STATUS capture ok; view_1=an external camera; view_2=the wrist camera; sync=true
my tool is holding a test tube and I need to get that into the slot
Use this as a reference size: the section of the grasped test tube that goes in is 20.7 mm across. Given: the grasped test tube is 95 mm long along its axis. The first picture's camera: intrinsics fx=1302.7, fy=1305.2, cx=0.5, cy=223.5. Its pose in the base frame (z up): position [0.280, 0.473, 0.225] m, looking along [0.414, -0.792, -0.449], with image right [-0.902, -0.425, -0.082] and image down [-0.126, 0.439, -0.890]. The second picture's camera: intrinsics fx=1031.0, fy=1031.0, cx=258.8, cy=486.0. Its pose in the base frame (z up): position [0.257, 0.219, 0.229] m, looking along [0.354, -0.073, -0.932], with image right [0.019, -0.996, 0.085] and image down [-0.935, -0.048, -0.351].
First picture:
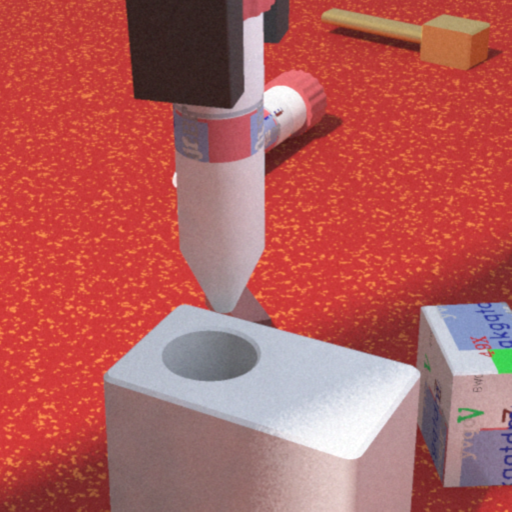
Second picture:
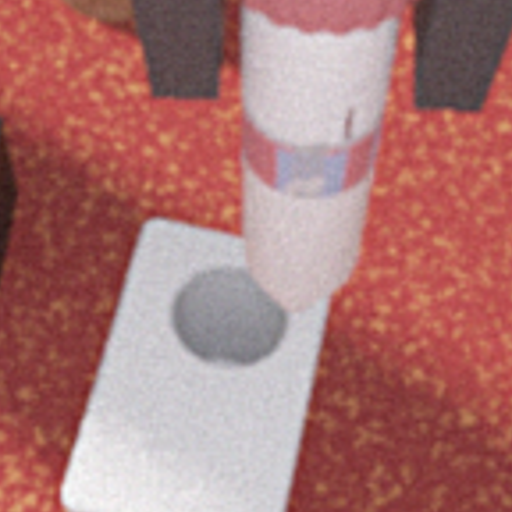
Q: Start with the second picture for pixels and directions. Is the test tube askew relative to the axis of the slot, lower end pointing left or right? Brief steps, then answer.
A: Lower end at x=296, y=301
50 mm back along its center line: x=311, y=129
If it were straight, that would be at x=335, y=129
The difference has a component of 24.2 px left
At about 6.65 px/mm, that's 24.2 / 6.65 = 3.6 mm
Its back end leans asin(3.6 / 50) = 4° that way, so its lower end points right
Final answer: right

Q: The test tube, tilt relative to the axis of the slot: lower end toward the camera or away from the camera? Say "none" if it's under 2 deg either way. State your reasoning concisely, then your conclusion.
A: If it were straight, the test tube would be seen about 32° from end-on
It's seen about 31° from end-on
Its back end leans 32 - 31 = 1° toward the camera, so its lower end points away from the camera
Final answer: none
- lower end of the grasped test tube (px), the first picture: x=223, y=307
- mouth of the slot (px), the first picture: x=209, y=352
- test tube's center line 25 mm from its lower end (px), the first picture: x=221, y=222
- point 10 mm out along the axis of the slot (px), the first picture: x=208, y=317
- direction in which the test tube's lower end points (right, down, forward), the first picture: [0.11, 0.85, 0.51]
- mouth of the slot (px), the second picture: x=230, y=313
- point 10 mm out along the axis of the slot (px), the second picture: x=233, y=286
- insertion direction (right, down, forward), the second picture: [-0.09, 0.35, 0.93]
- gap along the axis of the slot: 5.8 mm
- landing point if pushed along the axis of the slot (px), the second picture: x=292, y=316
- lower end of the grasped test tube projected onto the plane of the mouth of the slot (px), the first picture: x=223, y=326

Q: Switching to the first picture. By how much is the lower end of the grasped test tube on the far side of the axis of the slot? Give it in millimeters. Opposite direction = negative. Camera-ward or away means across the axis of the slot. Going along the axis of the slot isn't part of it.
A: 12.0

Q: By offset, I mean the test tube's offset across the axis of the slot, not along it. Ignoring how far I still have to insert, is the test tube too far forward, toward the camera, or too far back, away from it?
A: It's too far back.
